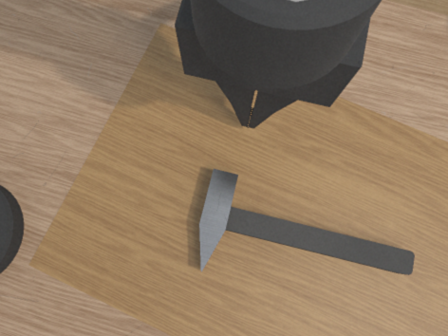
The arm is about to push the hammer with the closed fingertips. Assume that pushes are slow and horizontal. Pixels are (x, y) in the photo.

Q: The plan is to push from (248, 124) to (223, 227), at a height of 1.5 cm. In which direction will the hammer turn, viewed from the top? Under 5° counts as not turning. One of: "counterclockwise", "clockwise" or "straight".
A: straight
